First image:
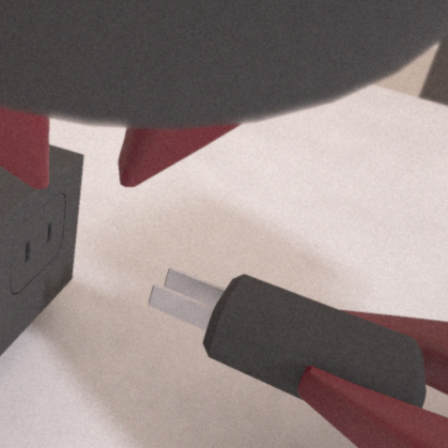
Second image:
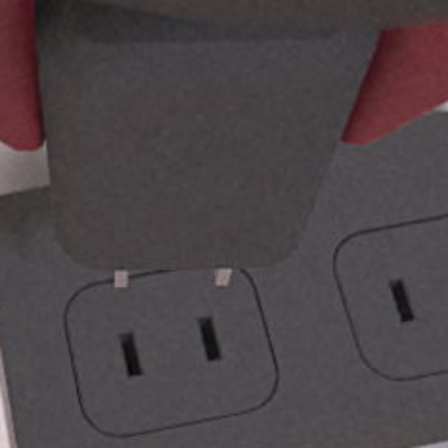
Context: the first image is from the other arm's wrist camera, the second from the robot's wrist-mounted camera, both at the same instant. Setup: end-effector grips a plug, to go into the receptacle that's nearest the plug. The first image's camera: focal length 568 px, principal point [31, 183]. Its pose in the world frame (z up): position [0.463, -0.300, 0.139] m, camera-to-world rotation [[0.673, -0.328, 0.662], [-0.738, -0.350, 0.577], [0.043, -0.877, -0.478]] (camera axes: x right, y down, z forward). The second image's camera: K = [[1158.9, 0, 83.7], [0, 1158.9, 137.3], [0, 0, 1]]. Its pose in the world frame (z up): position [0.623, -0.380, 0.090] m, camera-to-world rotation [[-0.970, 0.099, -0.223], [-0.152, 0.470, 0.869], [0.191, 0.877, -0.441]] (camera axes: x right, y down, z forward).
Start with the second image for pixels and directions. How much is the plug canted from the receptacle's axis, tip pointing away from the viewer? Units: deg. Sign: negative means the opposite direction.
-1
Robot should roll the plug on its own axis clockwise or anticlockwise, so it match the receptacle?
anticlockwise
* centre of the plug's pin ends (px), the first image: [159, 285]
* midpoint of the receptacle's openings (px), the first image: [39, 242]
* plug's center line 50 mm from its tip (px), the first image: [358, 368]
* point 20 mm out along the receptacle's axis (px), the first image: [98, 265]
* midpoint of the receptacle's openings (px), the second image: [169, 345]
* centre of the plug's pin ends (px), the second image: [169, 264]
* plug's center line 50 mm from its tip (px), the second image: [197, 56]
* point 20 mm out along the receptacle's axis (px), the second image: [176, 305]
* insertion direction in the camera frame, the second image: [0.02, 0.45, 0.90]
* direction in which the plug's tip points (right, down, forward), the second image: [0.02, 0.47, 0.88]
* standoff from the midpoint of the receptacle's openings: 37.6 mm
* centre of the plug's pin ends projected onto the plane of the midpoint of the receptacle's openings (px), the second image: [159, 347]
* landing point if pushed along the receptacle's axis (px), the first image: [42, 239]
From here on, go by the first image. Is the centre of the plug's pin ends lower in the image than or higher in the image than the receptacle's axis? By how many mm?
higher, 1.0 mm
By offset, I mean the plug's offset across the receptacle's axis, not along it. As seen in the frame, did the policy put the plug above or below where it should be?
Above
